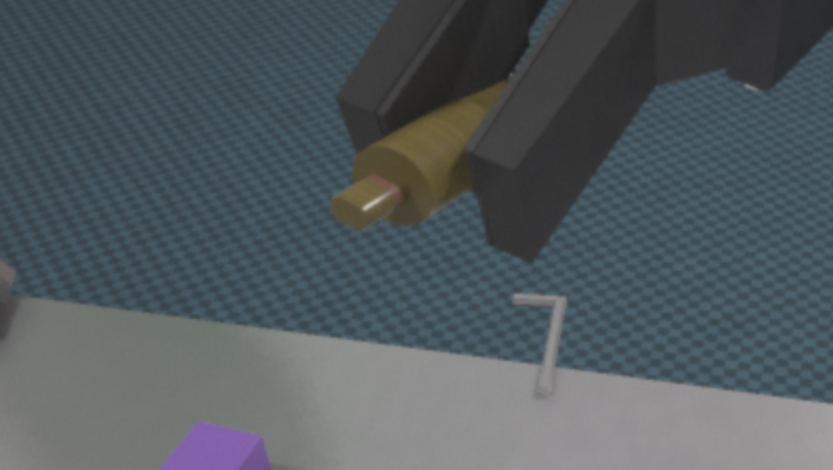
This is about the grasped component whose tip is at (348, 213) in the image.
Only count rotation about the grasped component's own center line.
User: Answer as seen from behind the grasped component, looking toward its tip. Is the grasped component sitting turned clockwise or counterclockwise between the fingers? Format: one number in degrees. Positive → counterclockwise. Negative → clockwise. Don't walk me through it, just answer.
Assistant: 6
